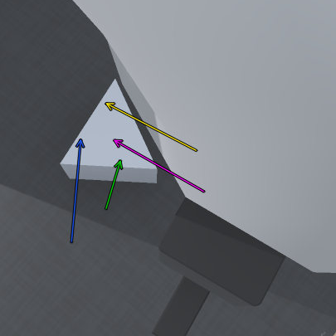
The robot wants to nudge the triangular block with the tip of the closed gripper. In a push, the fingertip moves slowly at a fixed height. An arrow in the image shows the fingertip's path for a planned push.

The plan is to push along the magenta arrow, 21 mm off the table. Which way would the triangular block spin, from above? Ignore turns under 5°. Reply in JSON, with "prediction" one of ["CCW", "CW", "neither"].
{"prediction": "CW"}
